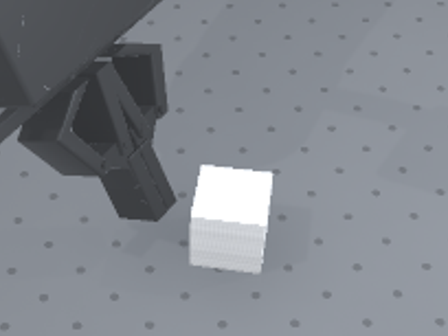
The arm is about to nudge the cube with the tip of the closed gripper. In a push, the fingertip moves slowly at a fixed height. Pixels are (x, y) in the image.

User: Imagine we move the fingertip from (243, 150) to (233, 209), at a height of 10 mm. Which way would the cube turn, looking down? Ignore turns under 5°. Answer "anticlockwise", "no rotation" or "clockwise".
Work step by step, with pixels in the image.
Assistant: In the image, it goes mostly down.
The center of mass is at (231, 219). Projected to the push's height, it's at (230, 228).
The push's line passes through the center of mass.
Pushing down, through the center of mass, slides it with almost no turn.
Answer: no rotation
